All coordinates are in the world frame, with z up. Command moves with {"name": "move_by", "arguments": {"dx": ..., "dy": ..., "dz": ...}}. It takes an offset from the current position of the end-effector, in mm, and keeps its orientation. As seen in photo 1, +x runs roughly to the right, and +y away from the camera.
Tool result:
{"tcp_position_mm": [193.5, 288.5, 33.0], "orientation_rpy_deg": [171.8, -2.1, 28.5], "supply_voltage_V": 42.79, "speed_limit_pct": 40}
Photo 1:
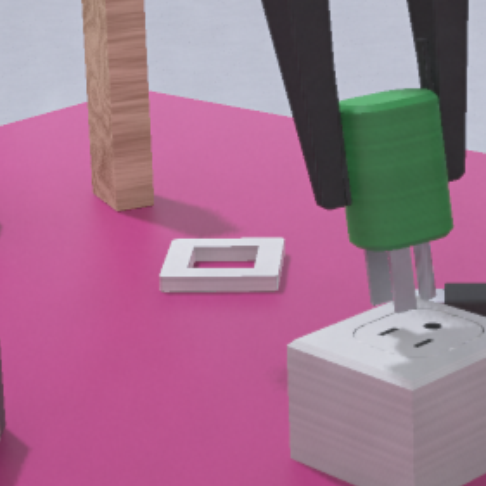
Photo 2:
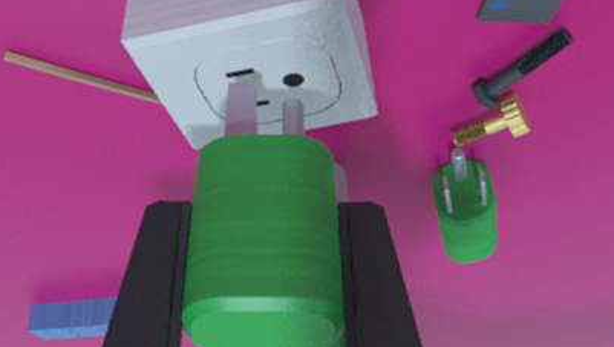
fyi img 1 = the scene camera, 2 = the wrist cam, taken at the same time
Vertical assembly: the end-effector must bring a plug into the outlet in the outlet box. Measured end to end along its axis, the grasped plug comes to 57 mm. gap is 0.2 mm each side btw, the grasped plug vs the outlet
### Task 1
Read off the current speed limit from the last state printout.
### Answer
40%

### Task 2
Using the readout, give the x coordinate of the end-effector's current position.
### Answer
193.5 mm

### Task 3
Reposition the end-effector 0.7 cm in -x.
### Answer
{"name": "move_by", "arguments": {"dx": -7.0, "dy": 0.0, "dz": 0.0}}
